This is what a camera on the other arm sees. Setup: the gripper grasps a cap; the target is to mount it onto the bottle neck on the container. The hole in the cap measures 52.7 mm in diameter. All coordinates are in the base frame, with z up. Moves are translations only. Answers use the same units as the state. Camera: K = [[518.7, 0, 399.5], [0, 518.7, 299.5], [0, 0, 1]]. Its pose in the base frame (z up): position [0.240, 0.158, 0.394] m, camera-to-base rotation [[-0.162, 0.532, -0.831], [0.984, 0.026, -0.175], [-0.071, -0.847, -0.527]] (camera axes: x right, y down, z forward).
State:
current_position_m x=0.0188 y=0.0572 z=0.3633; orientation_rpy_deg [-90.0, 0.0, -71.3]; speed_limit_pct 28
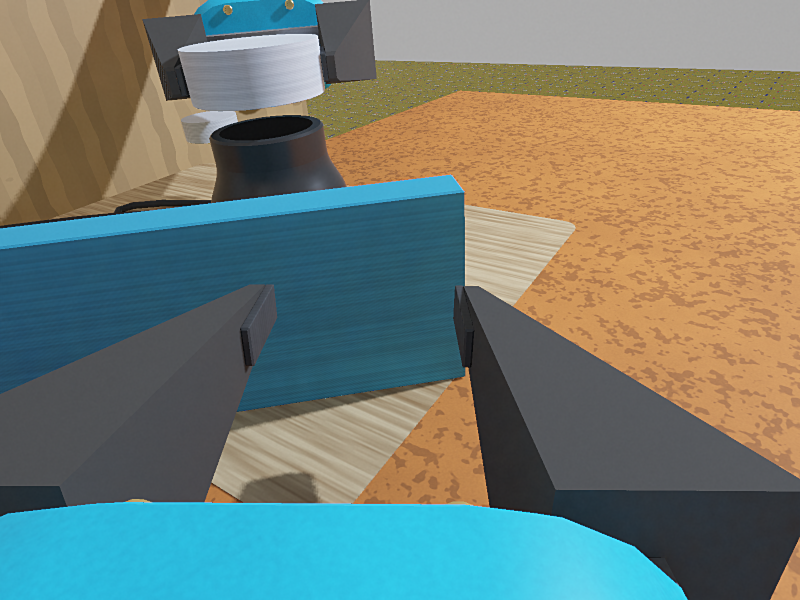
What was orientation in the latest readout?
[-90.0, 0.0, -71.3]

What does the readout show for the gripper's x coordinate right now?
0.0188

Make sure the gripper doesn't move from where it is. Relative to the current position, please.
x=0.0000 y=0.0000 z=0.0000
